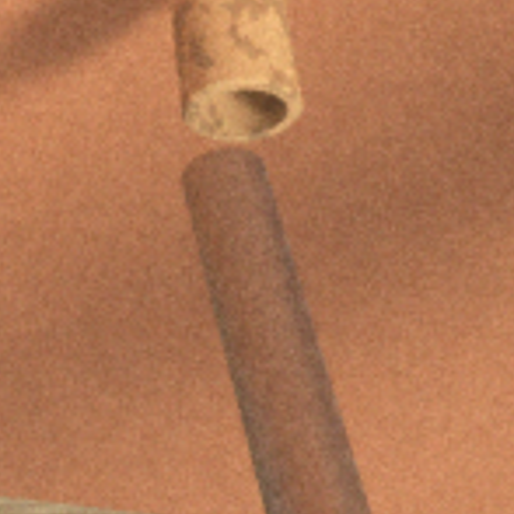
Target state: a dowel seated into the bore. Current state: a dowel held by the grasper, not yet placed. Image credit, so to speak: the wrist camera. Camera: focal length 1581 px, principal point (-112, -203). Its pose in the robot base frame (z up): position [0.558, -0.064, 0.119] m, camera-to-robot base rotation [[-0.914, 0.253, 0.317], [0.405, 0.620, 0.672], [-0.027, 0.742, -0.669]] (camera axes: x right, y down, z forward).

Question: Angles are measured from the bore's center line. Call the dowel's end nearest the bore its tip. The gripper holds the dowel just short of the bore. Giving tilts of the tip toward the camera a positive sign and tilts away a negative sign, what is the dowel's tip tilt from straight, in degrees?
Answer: -6.9°

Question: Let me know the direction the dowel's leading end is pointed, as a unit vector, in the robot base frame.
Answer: [0.14, 0.09, -0.99]

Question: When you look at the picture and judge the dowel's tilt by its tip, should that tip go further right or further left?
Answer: The tip should go further right.

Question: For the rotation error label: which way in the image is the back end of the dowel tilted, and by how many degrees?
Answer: Right, 7.1°

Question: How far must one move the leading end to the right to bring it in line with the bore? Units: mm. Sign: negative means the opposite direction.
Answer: +3

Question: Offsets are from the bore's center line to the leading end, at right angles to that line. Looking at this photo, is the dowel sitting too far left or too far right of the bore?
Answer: It's sitting too far left.

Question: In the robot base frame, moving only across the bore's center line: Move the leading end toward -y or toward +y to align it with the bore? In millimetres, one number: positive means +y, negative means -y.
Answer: +1

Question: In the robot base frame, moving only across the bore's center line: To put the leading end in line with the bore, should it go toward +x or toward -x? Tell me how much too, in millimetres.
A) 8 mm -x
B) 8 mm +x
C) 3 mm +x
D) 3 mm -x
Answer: D
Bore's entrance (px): (242, 113)
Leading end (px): (222, 174)
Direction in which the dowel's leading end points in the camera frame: [-0.07, -0.64, 0.77]
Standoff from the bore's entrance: 7 mm
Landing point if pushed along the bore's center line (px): (215, 114)
